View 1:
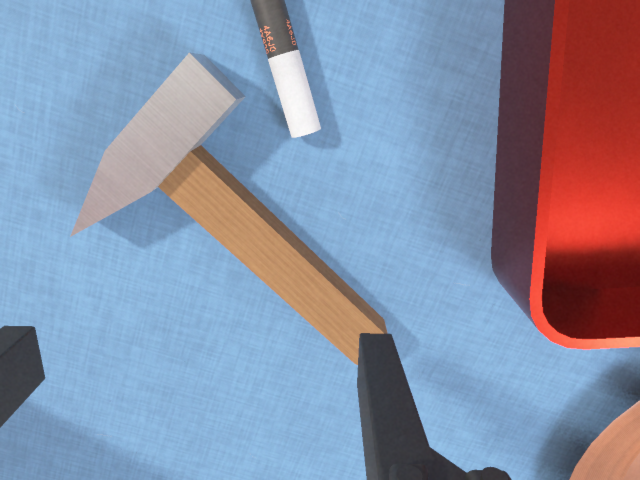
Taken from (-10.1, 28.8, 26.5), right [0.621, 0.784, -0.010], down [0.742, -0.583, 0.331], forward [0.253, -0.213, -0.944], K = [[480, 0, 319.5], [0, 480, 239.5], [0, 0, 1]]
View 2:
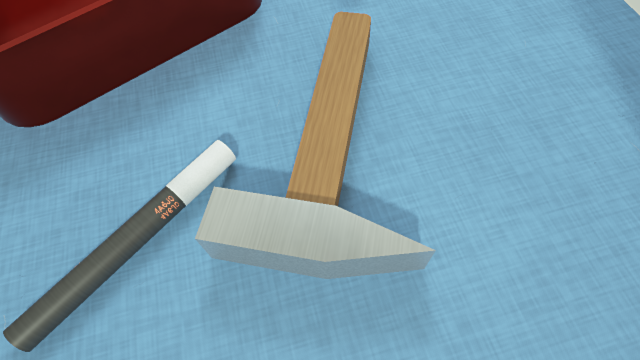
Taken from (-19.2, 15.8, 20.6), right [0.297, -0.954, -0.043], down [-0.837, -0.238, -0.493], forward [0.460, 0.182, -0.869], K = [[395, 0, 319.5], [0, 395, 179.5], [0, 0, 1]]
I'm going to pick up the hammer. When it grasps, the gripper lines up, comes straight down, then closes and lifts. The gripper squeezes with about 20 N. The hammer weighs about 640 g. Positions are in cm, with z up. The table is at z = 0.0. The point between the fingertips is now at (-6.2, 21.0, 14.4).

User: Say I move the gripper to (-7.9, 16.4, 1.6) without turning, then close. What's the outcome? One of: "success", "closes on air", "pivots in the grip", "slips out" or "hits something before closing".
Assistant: hits something before closing
